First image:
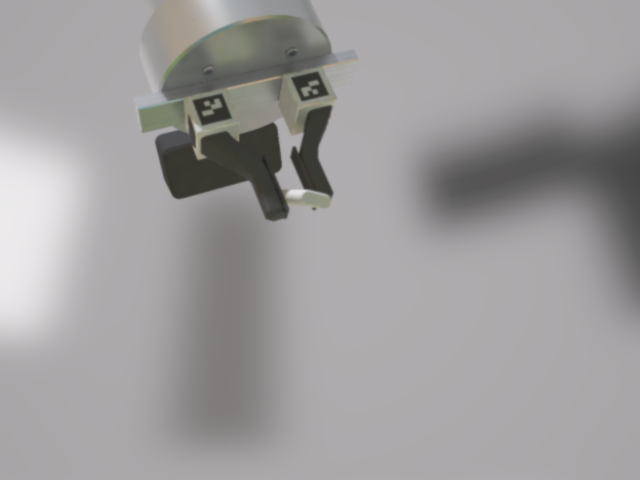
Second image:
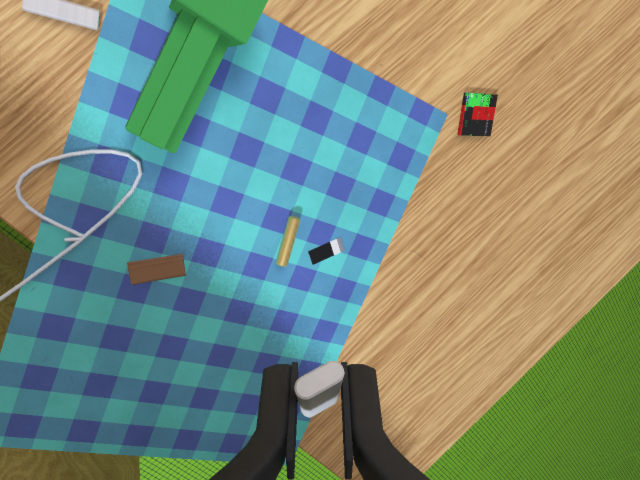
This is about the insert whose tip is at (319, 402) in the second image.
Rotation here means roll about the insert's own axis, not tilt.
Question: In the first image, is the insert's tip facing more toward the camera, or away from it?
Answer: toward
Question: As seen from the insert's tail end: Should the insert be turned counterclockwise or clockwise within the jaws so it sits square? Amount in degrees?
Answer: 29 degrees clockwise
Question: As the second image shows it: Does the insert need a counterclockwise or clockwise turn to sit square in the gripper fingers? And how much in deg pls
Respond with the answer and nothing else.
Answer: 29 degrees clockwise
